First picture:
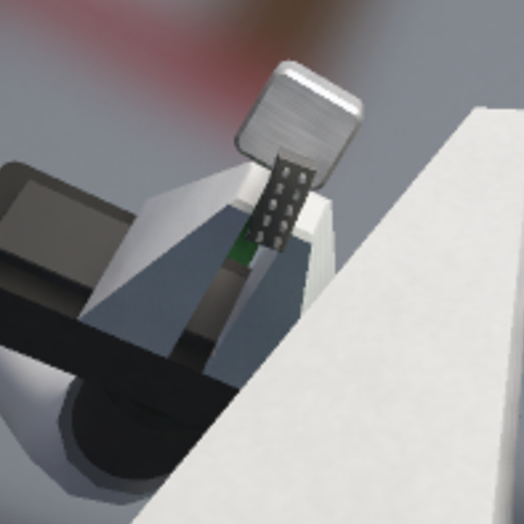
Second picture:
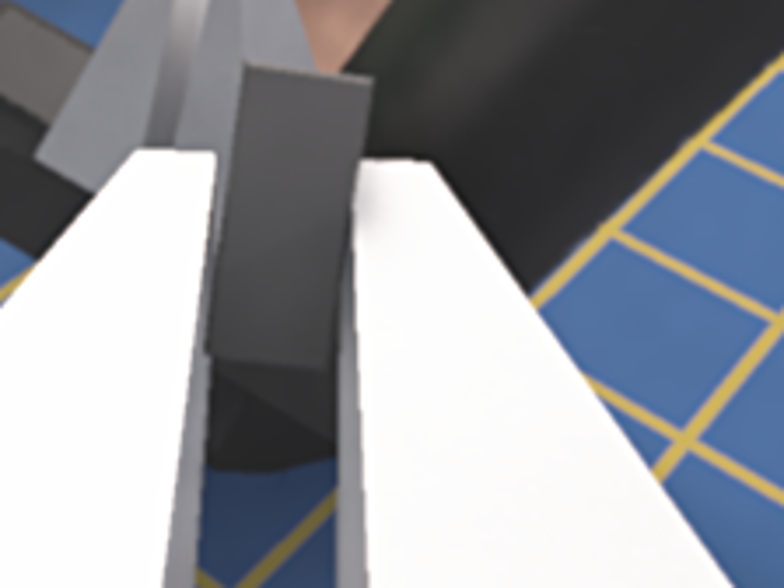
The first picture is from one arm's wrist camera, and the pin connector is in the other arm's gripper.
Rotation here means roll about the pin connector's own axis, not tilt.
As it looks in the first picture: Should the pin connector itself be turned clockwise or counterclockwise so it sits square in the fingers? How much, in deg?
6 degrees clockwise
